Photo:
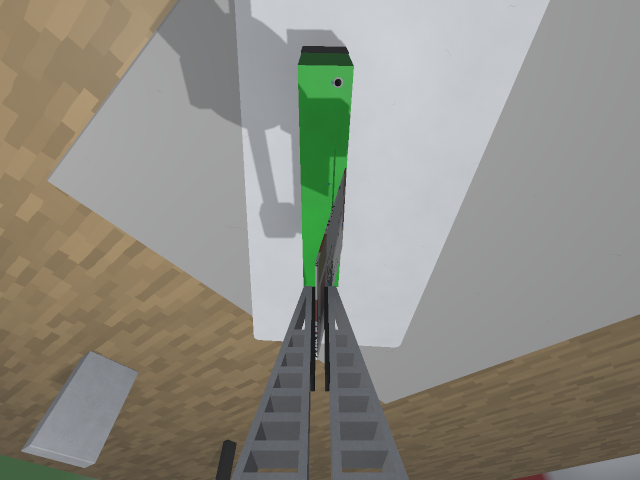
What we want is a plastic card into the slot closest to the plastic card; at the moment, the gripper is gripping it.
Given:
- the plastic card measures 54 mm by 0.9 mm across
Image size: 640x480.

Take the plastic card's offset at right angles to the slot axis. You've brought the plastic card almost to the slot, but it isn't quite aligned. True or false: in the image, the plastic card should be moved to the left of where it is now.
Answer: True

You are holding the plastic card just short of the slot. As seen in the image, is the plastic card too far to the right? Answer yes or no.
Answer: Yes

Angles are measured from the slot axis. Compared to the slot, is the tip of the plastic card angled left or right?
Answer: Right.

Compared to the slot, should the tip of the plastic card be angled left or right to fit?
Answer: Left.

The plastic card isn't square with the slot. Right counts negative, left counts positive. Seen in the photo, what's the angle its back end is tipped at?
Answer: 10°

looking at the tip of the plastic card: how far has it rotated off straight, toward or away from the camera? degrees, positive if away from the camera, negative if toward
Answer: +5°

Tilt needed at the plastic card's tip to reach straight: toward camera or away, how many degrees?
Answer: Toward, 5°

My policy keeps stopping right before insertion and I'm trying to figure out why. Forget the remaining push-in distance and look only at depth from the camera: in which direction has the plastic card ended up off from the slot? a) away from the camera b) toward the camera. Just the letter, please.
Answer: b

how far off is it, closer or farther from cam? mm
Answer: closer, 9.9 mm

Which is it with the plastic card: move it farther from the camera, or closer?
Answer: Move it farther from the camera, 9.9 mm.
